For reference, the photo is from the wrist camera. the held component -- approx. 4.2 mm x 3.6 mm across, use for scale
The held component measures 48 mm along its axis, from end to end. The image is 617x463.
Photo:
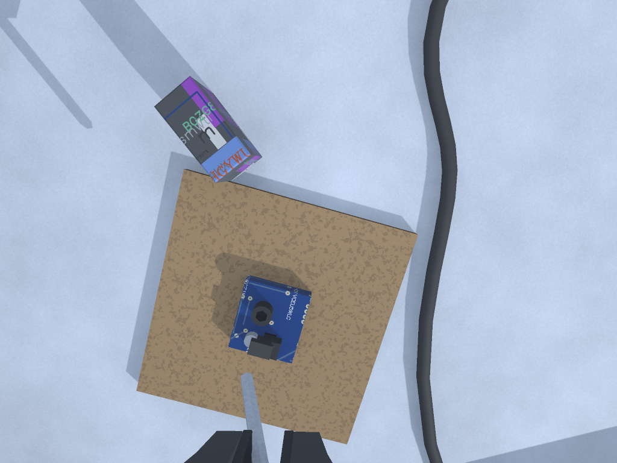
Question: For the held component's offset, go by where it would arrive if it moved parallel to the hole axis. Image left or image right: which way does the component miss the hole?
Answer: Image right

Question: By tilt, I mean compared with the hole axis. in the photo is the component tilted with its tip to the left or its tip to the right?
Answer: left

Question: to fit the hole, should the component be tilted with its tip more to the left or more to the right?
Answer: right

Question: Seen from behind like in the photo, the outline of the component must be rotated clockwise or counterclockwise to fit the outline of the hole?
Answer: clockwise

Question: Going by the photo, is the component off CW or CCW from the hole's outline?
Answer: It's off 15° CCW.

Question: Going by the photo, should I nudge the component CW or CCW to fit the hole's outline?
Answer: Nudge it 15° CW.

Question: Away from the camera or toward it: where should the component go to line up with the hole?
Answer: Toward it
